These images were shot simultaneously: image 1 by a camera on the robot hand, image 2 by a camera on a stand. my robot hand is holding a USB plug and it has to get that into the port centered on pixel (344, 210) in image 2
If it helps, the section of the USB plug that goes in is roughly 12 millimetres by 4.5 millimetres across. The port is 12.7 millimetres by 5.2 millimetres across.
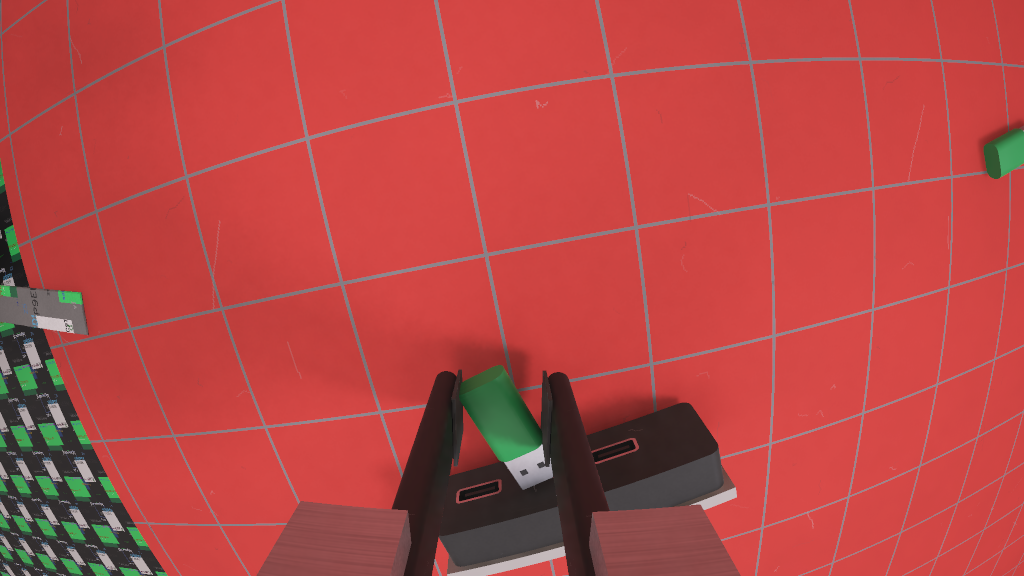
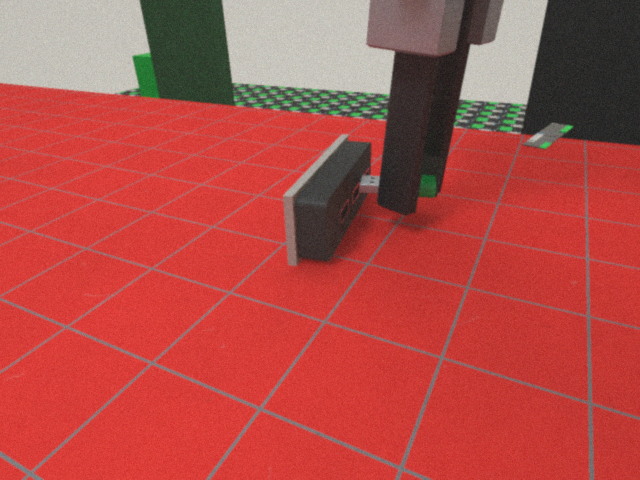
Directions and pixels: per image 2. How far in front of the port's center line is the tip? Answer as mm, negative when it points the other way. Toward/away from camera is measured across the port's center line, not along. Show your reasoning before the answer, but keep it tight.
Image 2: tip at (360, 183), port at (344, 210)
Image 1: tip at (541, 478), port at (613, 451)
Let g be the gap along the axis, d the offset away from image 2's camera, and s the offset downward in image 2
s ≈ -13.7 mm
In image 2 it looks 6.2 mm out along the axis: 0.97 g + 0.24 d + 0.01 s = 6.2
In image 1 it looks -21.8 mm across the axis (right is positive): -0.92 d + 0.4 s = -21.8
Solving: g = 2.1 mm, d = 17.7 mm
So: -17.7
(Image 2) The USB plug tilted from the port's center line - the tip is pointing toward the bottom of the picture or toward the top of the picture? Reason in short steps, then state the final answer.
Tip at (360, 183)
30 mm back along its center line: (422, 186)
If it were straight, that would be at (421, 189)
The difference has a component of 4.1 px toward the top of the picture
At about 2.09 px/mm, that's 4.1 / 2.09 = 2.0 mm
Its tail end leans asin(2.0 / 30) = 4° that way, so its tip points toward the bottom of the picture
So: Down
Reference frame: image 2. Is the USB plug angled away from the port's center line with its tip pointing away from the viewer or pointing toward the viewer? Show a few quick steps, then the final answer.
If it were straight, the USB plug would be seen about 78° from end-on
It's seen about 86° from end-on
Its tail end leans 86 - 78 = 8° away from the viewer, so its tip points toward the viewer
So: Toward
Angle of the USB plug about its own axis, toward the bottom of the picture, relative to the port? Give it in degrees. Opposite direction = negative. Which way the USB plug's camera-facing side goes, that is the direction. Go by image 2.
0
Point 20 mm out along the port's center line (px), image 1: (596, 395)
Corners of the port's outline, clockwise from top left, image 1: (591, 452), (632, 439), (636, 448), (594, 462)
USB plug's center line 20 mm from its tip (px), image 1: (508, 426)
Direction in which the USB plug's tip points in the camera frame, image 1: [0.46, 0.85, 0.25]
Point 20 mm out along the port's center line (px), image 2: (387, 216)
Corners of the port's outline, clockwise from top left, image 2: (348, 200), (348, 210), (341, 222), (340, 211)
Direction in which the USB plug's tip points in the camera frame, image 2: [-0.99, -0.06, 0.16]
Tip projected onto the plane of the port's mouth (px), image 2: (356, 183)
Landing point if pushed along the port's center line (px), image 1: (543, 483)
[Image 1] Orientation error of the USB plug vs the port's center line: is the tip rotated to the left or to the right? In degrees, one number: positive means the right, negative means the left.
9
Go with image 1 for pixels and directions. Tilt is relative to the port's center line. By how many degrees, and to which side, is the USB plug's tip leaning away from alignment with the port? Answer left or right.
9 degrees, right
